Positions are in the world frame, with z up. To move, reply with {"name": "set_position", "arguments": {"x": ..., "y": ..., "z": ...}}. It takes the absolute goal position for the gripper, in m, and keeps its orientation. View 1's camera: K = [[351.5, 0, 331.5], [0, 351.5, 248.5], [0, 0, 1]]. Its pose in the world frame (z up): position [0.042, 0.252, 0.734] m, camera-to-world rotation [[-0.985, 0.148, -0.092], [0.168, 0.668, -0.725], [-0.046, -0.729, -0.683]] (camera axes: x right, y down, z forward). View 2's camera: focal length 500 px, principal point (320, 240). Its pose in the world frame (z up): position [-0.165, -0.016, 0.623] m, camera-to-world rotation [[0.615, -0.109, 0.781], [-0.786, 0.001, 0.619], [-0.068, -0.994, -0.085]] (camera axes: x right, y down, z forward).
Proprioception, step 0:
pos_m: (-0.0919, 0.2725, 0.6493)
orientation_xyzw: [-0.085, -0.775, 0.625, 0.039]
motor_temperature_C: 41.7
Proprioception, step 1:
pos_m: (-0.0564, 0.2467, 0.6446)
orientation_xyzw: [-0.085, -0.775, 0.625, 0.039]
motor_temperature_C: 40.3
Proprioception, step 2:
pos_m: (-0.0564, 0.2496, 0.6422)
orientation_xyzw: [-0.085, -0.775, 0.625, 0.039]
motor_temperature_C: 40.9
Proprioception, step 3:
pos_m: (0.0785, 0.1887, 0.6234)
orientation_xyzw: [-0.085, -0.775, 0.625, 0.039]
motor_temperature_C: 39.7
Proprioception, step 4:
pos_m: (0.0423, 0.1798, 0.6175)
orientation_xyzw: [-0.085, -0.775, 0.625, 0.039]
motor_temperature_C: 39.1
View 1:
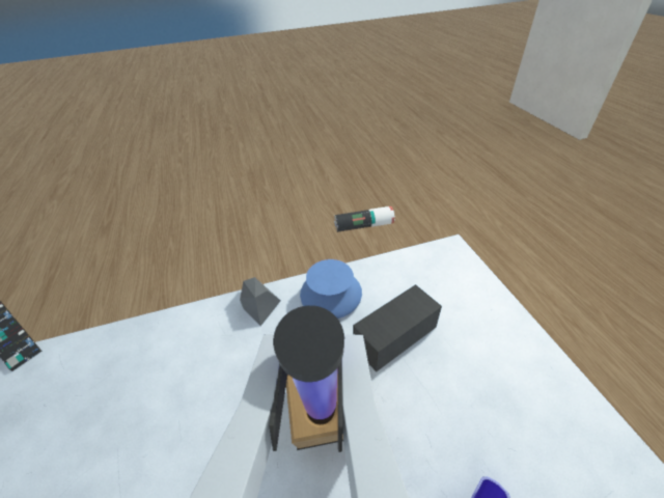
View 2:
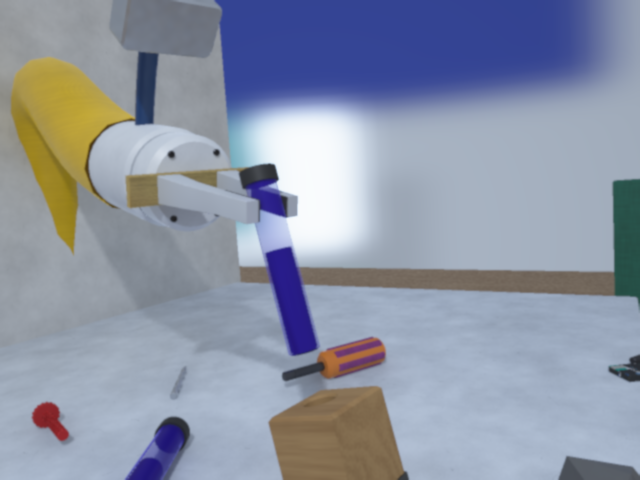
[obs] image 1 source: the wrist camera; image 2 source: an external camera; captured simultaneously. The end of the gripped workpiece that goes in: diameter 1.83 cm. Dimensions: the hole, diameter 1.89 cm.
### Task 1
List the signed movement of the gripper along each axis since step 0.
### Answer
(0.1342, -0.0927, -0.0318)

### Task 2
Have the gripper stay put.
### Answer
{"name": "set_position", "arguments": {"x": 0.0423, "y": 0.1798, "z": 0.6175}}
